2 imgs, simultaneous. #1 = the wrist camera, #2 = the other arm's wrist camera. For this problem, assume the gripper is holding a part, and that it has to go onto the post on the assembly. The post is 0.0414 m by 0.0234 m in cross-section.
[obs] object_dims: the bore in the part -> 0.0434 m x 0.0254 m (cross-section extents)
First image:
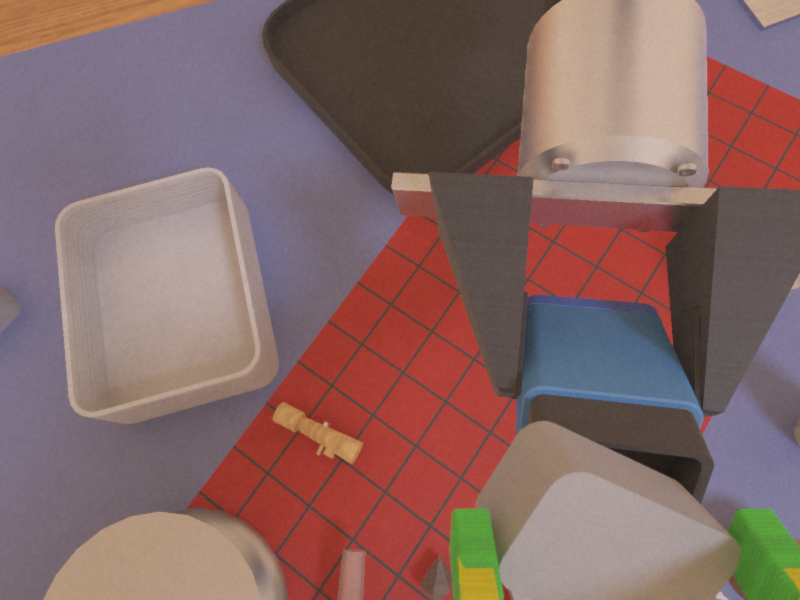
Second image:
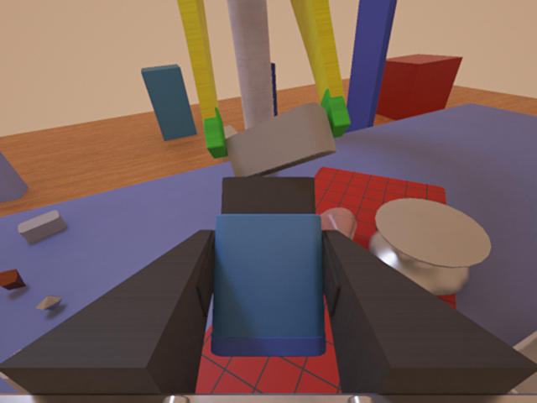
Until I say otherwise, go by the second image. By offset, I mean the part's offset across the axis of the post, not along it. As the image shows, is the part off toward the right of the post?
Yes
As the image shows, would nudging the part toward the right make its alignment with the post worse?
Yes
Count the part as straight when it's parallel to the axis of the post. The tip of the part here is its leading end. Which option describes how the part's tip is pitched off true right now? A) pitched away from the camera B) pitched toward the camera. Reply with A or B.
A
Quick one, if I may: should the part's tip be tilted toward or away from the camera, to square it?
Toward
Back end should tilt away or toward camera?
away
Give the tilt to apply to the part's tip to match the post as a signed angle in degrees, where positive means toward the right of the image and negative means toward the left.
-16°
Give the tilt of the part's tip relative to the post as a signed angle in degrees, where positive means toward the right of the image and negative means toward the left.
+16°
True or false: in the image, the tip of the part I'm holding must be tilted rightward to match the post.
False
